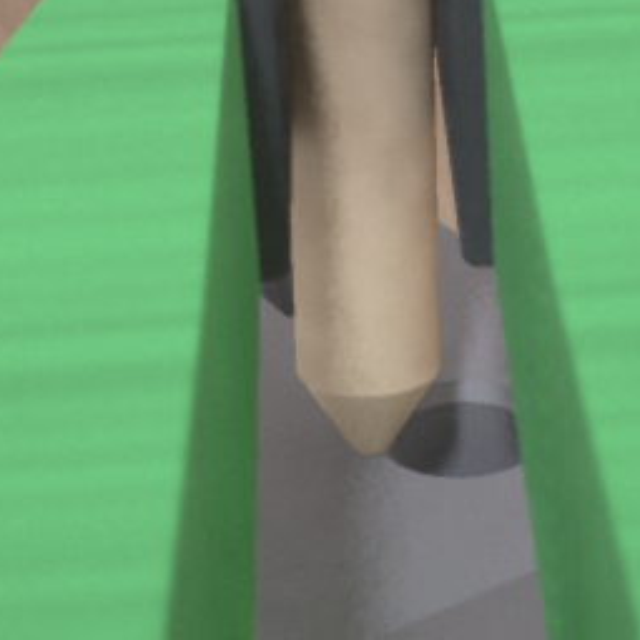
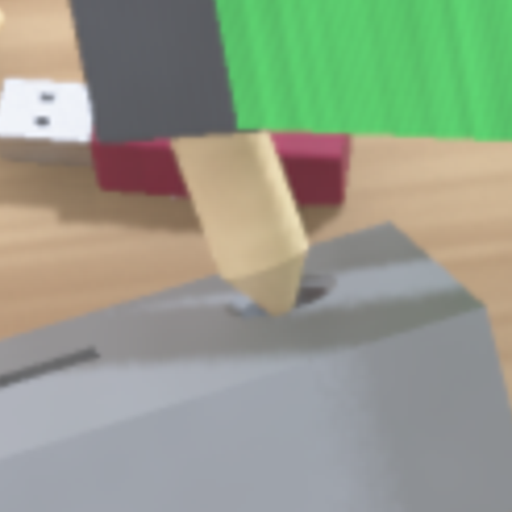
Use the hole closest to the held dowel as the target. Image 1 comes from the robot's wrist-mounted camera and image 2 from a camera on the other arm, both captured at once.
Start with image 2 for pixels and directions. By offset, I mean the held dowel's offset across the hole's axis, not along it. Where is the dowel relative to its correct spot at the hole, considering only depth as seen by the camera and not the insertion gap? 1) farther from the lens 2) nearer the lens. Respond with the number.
2
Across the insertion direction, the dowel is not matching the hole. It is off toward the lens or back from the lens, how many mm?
Toward the lens, 6.2 mm.
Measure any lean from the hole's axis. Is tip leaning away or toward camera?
toward
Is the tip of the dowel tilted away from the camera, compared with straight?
No
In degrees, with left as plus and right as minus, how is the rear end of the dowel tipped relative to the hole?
+5°
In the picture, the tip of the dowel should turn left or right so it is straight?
left
